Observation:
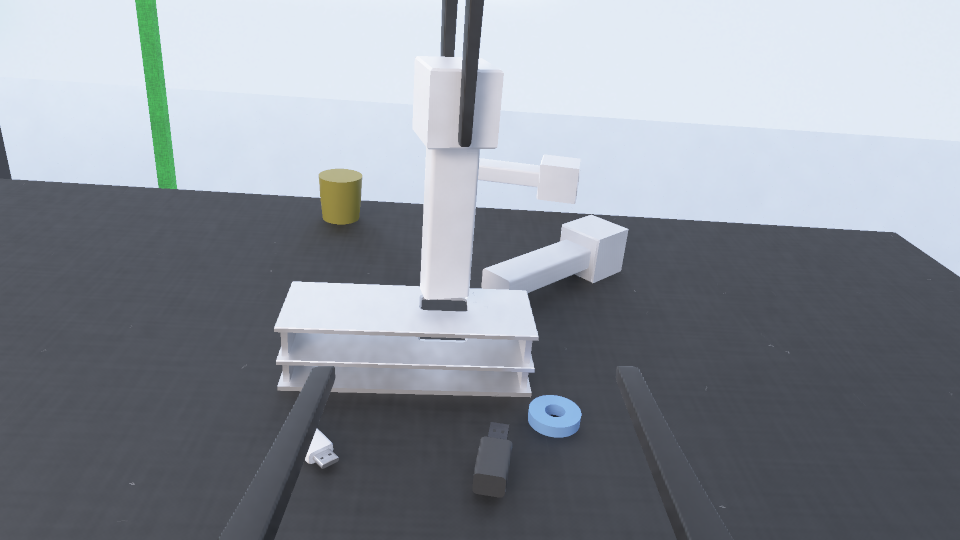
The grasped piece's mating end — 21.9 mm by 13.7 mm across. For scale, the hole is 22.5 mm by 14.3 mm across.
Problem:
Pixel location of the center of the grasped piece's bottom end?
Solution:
(444, 291)
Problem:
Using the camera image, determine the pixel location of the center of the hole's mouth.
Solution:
(444, 302)
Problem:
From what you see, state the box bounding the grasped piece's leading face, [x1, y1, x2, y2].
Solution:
[419, 284, 469, 300]
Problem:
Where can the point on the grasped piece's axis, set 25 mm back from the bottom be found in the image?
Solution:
(447, 244)
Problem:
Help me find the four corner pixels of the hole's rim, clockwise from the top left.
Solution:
(421, 294), (466, 296), (468, 310), (421, 308)
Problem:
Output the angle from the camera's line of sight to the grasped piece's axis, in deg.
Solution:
63°
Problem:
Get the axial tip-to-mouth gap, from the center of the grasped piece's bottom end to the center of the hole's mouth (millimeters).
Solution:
6.9 mm
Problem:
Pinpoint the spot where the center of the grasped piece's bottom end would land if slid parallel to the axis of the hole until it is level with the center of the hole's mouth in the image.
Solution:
(443, 304)
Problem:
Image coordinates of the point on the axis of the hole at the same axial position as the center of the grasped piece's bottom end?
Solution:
(445, 290)
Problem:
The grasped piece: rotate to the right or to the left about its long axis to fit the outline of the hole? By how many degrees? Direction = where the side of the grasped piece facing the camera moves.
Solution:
Left, 13°
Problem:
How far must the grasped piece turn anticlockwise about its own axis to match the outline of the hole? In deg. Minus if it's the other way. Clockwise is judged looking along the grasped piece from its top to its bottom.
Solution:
-13
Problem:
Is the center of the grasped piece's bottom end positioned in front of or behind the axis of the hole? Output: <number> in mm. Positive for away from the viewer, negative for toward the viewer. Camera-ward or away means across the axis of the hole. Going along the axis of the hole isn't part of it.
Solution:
-1.7
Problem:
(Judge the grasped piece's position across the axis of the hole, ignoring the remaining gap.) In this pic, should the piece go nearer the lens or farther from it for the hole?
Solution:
Farther
